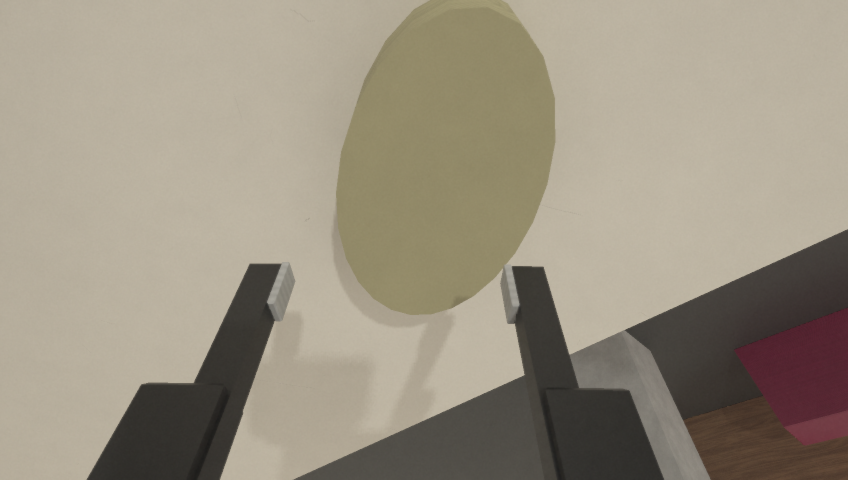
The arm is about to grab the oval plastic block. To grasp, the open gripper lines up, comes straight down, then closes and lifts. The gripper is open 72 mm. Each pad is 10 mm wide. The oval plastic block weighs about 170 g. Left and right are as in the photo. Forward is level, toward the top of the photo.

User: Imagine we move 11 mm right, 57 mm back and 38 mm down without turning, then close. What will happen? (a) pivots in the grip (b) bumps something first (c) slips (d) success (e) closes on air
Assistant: c

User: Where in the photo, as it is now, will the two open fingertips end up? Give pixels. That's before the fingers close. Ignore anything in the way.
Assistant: (358, 292) and (498, 294)

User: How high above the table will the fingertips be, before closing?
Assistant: 12 mm

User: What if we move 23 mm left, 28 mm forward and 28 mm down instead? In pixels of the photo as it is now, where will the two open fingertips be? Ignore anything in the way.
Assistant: (229, 156) and (435, 158)

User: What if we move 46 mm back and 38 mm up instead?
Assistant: (294, 440) and (499, 443)
